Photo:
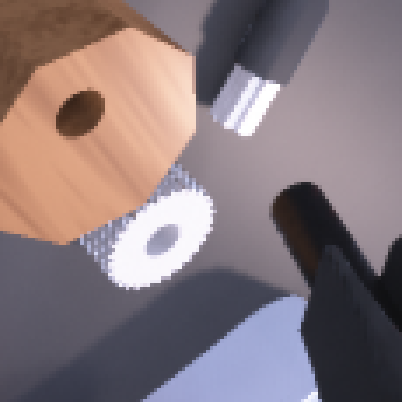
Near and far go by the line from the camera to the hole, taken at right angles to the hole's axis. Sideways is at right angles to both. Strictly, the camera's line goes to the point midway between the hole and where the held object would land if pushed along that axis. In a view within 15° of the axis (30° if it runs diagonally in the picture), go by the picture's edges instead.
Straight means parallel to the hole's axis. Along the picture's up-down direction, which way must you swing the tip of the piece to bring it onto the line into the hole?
Downward
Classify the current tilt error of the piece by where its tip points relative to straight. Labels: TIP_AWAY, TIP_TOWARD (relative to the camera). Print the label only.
TIP_AWAY
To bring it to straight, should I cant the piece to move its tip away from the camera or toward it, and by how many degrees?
Tip toward the camera, 18°
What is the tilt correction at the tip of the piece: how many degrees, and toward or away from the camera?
18° toward the camera
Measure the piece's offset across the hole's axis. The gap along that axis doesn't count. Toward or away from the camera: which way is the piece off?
Away from the camera
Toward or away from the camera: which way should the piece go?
Toward the camera
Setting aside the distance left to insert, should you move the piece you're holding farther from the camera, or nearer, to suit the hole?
Nearer
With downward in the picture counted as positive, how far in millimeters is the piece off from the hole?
-13.2 mm
